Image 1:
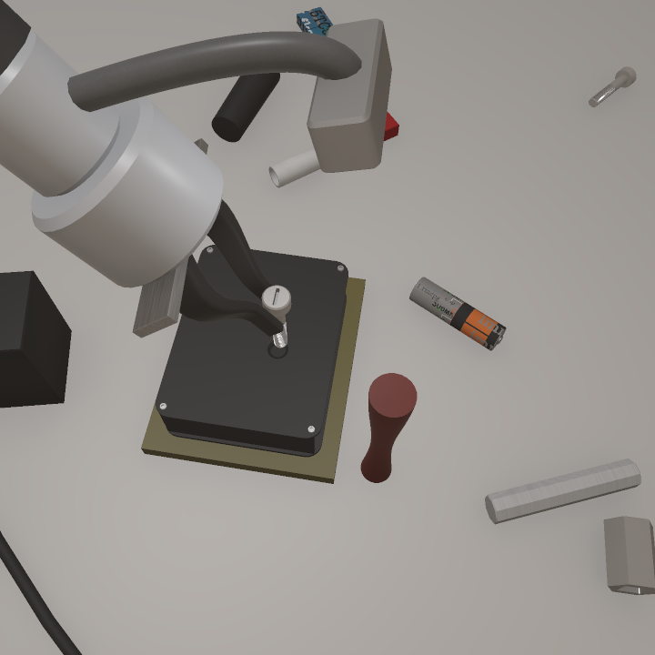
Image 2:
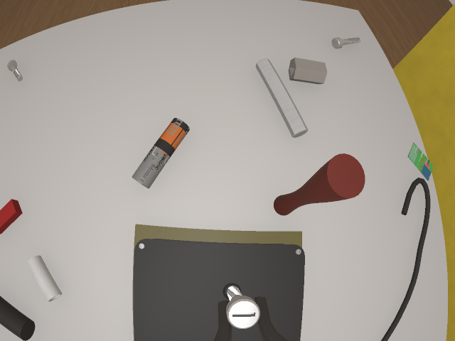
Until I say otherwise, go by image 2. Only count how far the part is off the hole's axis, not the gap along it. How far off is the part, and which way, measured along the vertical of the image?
2.1 mm toward the top
